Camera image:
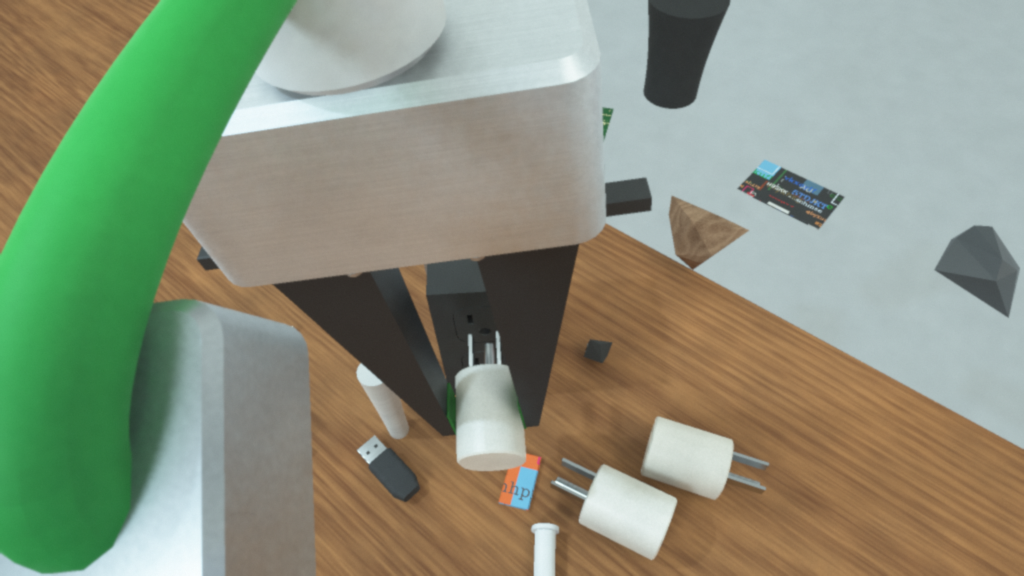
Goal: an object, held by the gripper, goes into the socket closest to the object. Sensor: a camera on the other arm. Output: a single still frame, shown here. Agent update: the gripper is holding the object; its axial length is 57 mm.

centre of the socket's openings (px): [484, 325]
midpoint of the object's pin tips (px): [486, 339]
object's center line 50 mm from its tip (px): [491, 446]
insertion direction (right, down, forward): [-0.05, -0.80, 0.60]
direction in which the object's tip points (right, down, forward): [-0.06, -0.88, 0.48]
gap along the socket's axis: 8.3 mm
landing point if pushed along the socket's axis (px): [486, 324]
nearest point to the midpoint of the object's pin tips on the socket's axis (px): [484, 339]

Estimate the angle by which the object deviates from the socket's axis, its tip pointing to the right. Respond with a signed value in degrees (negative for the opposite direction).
-1

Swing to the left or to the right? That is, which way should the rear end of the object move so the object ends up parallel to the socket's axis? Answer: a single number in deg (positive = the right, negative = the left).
-1

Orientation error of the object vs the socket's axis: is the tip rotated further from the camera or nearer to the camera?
nearer

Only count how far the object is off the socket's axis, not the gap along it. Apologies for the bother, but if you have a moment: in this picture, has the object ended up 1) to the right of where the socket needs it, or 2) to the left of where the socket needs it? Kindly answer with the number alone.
1
